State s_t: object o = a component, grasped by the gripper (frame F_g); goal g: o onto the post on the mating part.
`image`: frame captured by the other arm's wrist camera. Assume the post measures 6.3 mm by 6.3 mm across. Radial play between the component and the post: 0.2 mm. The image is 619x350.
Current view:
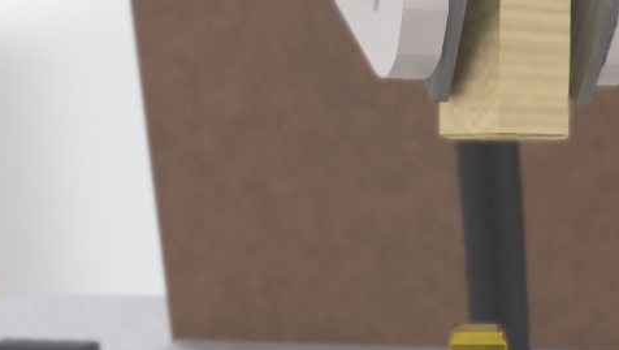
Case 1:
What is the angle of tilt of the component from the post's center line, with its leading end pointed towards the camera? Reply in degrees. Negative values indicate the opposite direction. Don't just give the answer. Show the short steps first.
If it were straight, the component would be seen about 91° from end-on
It's seen about 92° from end-on
Its back end leans 92 - 91 = 1° away from the camera, so its leading end points towards the camera
Final answer: +1
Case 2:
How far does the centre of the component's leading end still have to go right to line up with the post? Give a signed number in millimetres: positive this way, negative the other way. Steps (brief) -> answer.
Leading end at (505, 138), post at (478, 328)
Gap along the axis ≈ 20.8 mm
Pushed straight on, it lands at (503, 327)
Its miss has a component of 25.8 px right
Scale that way ≈ 8.89 px/mm
Offset = 25.8 / 8.89 = 2.9 mm
Final answer: -2.9
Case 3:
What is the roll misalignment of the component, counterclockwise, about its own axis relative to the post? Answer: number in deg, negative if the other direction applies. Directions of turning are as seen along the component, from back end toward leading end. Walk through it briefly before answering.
Across its leading end, its midline runs from (443, 136) to (564, 139)
Matched to the post, that would run from (439, 137) to (572, 138)
So it's rolled about 23° counterclockwise
Final answer: +23
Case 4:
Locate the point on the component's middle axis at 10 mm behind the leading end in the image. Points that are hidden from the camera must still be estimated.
(507, 40)
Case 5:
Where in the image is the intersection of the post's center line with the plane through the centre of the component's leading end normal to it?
(478, 138)
